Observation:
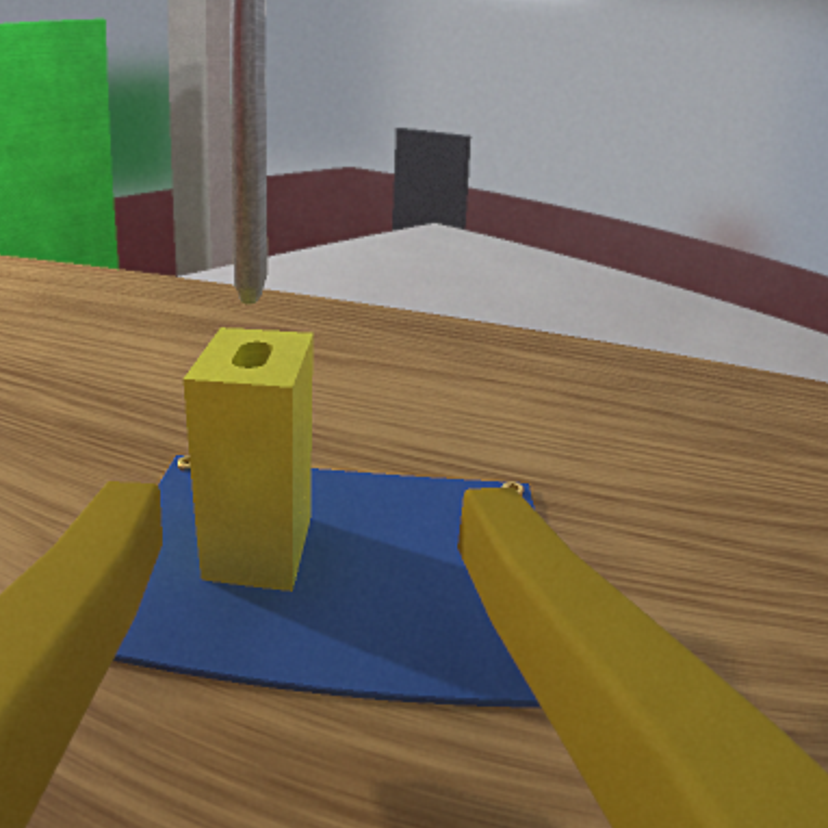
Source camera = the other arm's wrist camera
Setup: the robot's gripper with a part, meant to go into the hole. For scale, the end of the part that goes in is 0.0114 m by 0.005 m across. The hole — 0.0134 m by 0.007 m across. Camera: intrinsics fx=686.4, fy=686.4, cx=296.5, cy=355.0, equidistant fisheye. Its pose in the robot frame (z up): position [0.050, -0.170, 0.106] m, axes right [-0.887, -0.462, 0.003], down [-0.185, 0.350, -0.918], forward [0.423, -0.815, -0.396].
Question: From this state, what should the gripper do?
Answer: It's lined up and straight, so push it straight in.
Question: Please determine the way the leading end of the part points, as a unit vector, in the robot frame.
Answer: [0.00, 0.00, -1.00]
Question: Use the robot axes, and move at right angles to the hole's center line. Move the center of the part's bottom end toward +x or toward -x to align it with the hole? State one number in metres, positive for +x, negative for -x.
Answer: 0.0000
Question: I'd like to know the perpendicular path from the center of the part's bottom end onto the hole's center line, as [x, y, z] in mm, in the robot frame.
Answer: [0.0, 0.0, 0.0]
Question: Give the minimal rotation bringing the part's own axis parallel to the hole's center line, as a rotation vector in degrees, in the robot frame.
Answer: [0, 0, 0]
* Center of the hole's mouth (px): (252, 354)
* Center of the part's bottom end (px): (251, 298)
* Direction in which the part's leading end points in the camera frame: [0.00, 0.92, 0.40]
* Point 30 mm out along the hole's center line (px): (249, 206)
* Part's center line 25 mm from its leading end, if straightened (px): (249, 170)
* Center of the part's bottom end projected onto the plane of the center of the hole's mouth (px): (252, 354)
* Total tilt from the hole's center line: 0 degrees
